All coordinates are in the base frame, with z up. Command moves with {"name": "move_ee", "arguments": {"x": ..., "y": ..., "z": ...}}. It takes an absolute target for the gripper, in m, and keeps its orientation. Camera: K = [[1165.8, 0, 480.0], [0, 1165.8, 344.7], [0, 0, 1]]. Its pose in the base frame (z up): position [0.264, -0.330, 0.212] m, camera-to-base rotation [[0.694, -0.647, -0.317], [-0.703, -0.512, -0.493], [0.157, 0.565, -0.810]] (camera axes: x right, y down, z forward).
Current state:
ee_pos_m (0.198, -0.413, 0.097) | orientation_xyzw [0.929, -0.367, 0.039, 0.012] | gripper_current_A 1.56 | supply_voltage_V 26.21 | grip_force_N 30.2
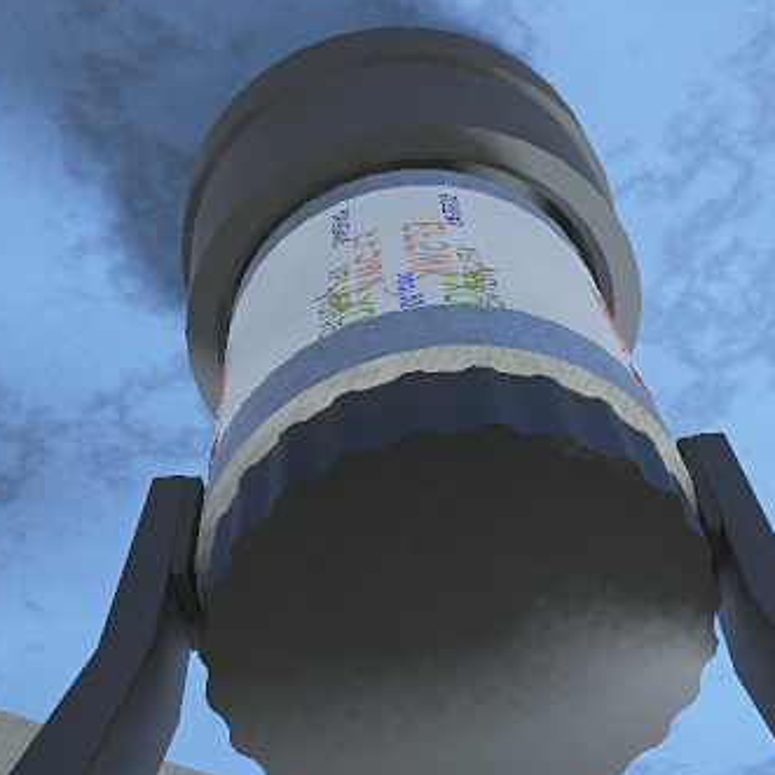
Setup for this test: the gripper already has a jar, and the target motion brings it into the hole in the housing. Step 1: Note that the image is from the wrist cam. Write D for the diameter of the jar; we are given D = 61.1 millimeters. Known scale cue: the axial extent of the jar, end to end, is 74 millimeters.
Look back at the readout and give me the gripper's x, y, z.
(0.198, -0.413, 0.097)

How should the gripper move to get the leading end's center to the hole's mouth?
{"name": "move_ee", "arguments": {"x": 0.193, "y": -0.420, "z": 0.084}}

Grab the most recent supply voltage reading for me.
26.21 V

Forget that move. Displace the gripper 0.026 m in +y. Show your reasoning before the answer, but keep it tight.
Now at (0.198, -0.413, 0.097)
Move by (0.000, 0.026, 0.000)
x: 0.198 + 0.000 = 0.198
y: -0.413 + 0.026 = -0.387
z: 0.097 + 0.000 = 0.097
Final answer: {"name": "move_ee", "arguments": {"x": 0.198, "y": -0.387, "z": 0.097}}
